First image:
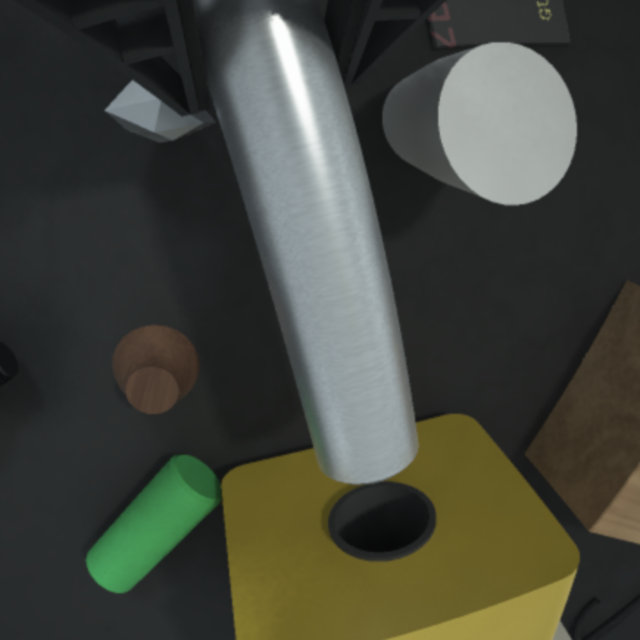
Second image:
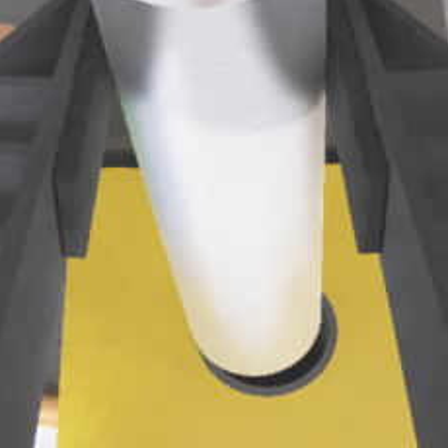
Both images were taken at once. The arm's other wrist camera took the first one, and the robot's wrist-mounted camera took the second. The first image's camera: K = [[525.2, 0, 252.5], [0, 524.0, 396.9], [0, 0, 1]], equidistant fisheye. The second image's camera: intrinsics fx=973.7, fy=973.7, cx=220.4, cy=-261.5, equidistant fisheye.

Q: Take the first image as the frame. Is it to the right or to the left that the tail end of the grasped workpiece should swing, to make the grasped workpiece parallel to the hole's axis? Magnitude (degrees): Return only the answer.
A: 5 degrees right

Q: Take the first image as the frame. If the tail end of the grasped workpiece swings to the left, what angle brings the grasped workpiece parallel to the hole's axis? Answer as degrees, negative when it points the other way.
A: -5

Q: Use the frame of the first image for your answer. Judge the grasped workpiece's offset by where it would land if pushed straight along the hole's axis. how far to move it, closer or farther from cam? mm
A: farther, 5 mm

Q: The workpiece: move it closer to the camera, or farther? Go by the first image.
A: Farther

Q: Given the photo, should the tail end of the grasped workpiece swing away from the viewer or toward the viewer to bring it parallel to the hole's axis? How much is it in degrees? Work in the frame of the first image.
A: 2 degrees toward
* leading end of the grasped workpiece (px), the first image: (369, 457)
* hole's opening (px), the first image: (382, 517)
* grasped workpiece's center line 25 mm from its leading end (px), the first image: (348, 359)
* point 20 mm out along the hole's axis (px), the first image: (377, 457)
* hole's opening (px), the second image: (267, 330)
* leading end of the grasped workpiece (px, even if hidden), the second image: (255, 320)
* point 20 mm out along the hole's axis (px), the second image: (270, 302)
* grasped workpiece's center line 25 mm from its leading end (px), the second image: (248, 270)
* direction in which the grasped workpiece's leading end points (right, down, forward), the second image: [0.07, 0.80, 0.59]
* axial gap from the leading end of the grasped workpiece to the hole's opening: 24 mm
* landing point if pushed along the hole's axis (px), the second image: (252, 351)
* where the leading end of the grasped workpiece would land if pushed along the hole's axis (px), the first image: (375, 531)

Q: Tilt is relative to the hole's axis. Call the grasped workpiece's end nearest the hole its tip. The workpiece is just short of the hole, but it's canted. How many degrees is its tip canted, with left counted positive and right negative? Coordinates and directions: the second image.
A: -4°

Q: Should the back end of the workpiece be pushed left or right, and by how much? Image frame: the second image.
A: Right, 4°

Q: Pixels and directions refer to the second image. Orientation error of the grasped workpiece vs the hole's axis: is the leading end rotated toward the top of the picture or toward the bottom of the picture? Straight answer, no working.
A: down
